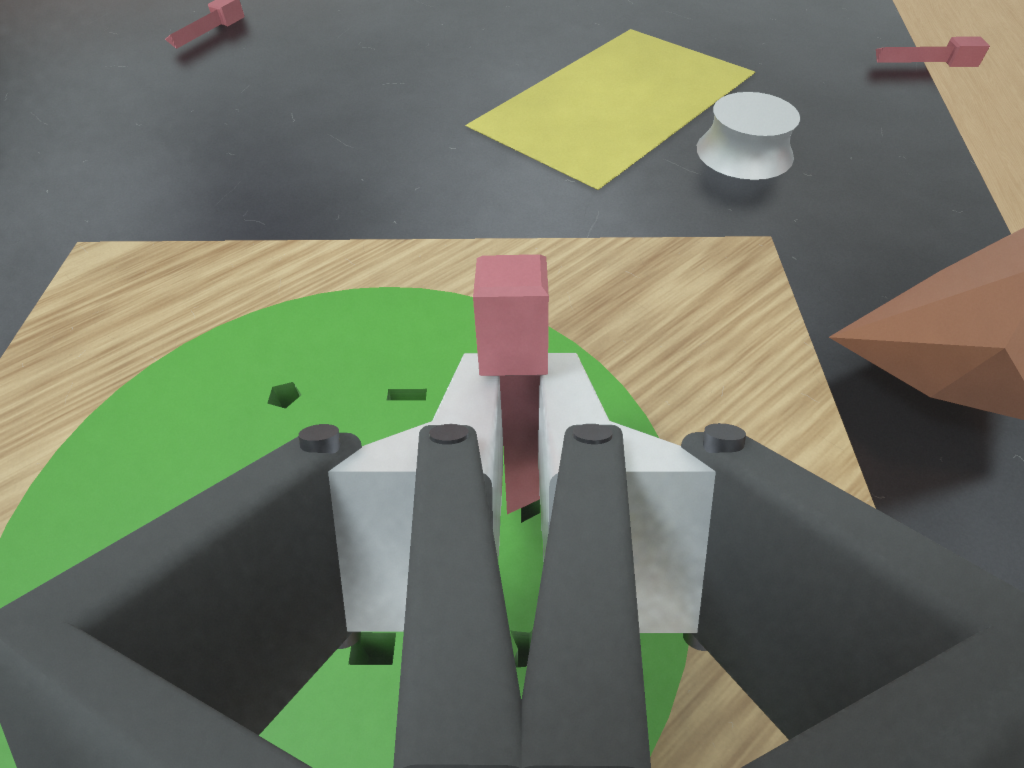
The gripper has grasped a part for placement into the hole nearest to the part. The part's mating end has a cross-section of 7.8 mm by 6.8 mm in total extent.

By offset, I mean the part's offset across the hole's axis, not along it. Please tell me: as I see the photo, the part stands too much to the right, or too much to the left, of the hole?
Too much to the left
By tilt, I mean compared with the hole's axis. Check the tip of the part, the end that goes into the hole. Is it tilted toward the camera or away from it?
Toward the camera
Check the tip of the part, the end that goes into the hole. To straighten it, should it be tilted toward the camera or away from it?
Away from it
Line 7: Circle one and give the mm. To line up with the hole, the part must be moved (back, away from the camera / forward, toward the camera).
Back, away from the camera, 3.1 mm
